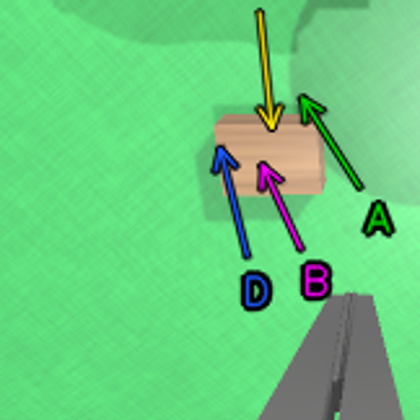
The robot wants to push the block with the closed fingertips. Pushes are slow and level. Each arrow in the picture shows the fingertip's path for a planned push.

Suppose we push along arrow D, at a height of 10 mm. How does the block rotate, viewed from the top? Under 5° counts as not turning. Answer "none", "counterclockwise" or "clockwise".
clockwise
